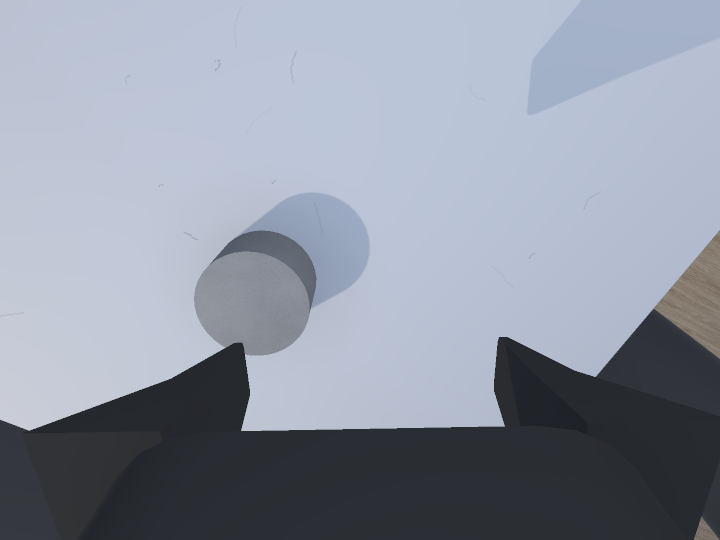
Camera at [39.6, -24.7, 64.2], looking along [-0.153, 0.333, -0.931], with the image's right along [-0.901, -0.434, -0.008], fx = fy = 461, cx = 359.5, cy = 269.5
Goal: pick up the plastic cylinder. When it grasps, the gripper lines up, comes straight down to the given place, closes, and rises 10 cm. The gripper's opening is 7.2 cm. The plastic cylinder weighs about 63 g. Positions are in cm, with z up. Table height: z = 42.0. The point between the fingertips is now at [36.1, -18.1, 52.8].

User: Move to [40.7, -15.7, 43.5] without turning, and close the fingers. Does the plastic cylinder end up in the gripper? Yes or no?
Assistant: Yes

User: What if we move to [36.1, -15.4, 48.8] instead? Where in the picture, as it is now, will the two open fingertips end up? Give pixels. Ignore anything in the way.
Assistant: [246, 362] and [431, 358]

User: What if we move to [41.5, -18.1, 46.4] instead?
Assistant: [159, 227] and [337, 223]

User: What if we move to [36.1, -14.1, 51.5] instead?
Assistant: [215, 434] and [423, 430]

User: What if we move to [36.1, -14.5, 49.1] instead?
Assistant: [238, 384] and [422, 380]
